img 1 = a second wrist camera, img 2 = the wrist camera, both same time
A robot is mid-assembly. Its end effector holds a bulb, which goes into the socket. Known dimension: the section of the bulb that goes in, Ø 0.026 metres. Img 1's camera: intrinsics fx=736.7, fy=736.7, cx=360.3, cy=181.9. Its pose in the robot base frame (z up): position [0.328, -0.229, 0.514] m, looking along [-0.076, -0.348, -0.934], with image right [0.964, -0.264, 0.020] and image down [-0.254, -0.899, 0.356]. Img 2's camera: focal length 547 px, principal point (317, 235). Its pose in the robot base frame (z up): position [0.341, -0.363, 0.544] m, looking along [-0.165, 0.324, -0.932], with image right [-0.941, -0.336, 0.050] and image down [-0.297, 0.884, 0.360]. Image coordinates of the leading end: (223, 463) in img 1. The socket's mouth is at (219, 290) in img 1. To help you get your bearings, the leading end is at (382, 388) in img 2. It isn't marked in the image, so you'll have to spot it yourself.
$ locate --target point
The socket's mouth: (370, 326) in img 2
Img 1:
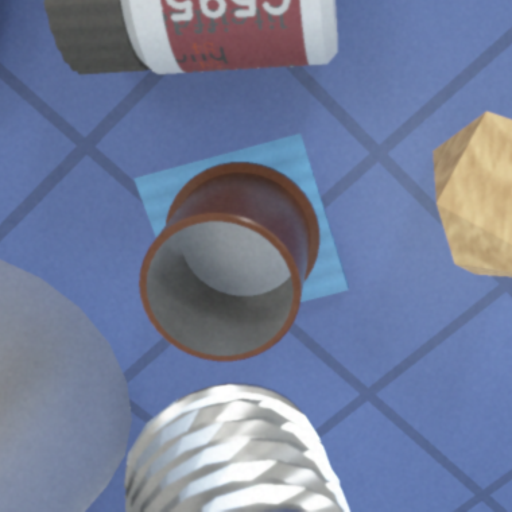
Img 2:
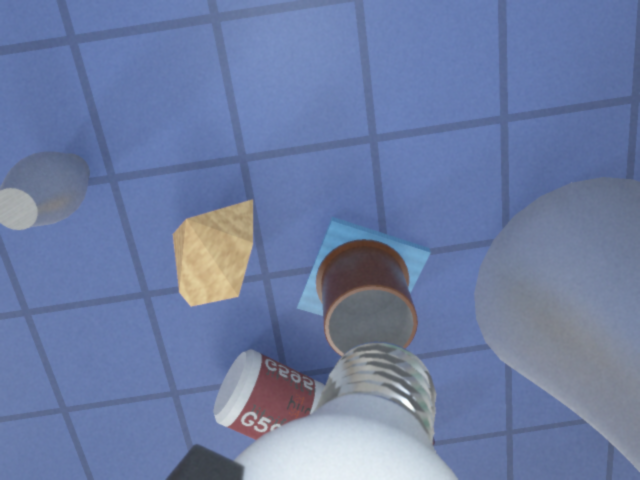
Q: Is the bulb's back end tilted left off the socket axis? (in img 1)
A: No
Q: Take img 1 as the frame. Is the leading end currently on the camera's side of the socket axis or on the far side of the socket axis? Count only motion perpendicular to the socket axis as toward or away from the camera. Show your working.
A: Img 1: leading end at (223, 463), socket at (219, 290)
Img 2: leading end at (382, 388), socket at (370, 326)
Let g be the gap along the axis, d the offset away from img 1's camera, and s the offset to the right in img 1
s ≈ 9.2 mm
In img 1 it looks 20.9 mm out along the axis: 0.45 g + 0.89 d - 0.06 s = 20.9
In img 2 it looks 15.0 mm out along the axis: 0.58 g - 0.32 d - 0.75 s = 15.0
Solving: g = 39.9 mm, d = 3.9 mm
Final answer: Far side
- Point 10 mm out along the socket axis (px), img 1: (209, 315)
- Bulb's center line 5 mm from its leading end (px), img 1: (228, 487)
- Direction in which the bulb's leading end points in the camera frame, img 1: [-0.31, -0.28, 0.91]
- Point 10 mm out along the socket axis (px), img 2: (374, 345)
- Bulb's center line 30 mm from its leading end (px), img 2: (363, 466)
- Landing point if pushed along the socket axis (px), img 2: (365, 300)
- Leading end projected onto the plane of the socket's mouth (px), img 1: (261, 323)
